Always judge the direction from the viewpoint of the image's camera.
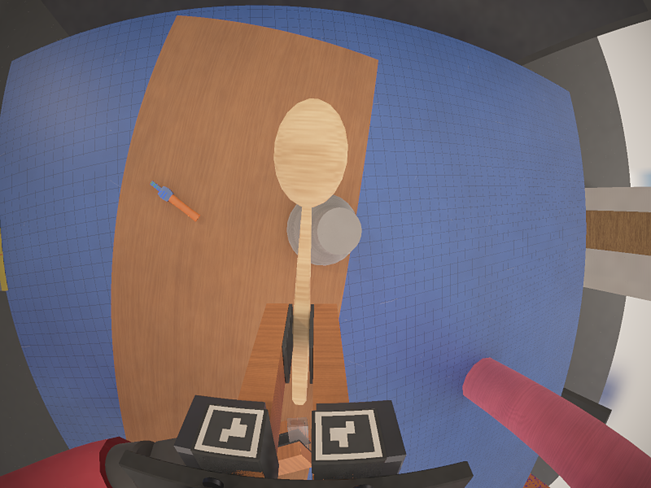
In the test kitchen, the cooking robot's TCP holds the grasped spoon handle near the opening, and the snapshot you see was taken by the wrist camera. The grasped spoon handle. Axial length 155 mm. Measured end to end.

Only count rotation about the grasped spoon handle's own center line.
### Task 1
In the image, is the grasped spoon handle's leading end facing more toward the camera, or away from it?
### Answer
away
